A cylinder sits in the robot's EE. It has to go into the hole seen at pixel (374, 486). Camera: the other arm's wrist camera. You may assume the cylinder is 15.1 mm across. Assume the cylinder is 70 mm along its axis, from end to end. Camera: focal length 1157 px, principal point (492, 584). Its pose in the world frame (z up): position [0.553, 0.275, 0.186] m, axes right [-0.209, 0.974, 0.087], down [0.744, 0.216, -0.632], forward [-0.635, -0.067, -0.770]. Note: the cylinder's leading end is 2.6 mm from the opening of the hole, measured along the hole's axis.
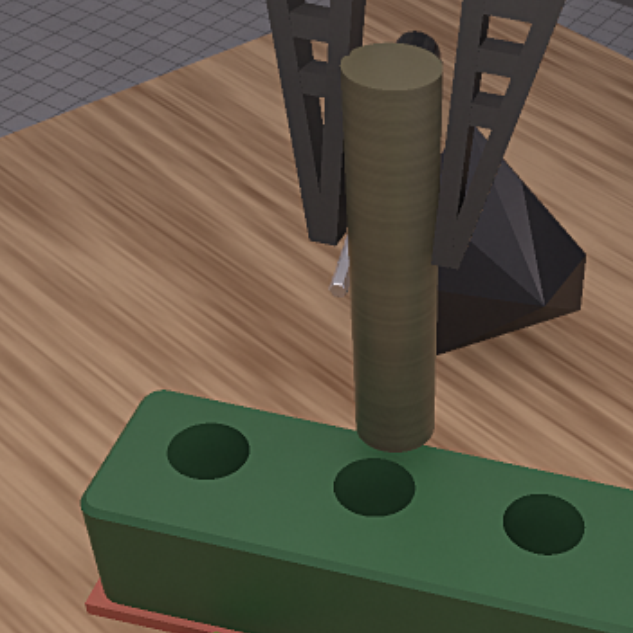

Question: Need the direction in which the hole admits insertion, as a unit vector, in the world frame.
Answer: [0.00, 0.00, -1.00]
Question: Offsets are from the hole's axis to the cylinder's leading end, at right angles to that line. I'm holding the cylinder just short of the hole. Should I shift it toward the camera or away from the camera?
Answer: I should shift it toward the camera.
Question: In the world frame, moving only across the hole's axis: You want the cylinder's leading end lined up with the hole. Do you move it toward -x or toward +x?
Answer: +x
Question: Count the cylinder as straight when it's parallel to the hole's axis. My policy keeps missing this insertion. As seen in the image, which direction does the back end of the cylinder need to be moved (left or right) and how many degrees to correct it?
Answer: Right, 2 degrees
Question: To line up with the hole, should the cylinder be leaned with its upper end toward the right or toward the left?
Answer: Its upper end should be leaned toward the right.
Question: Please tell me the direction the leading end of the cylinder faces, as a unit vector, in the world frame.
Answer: [0.02, 0.04, -1.00]
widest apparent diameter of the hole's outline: 82 px
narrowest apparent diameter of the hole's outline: 59 px
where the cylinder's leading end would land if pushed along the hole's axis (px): (394, 435)
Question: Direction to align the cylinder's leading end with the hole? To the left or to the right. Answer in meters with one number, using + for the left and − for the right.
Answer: 0.0036
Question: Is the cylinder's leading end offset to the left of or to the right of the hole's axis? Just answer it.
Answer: right
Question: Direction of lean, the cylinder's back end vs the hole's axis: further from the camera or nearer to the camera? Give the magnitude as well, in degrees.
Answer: further, 1°
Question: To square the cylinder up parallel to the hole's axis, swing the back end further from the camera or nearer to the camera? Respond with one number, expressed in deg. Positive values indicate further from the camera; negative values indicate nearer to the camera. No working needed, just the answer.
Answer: -1
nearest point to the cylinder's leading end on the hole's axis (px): (374, 477)
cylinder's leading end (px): (395, 425)
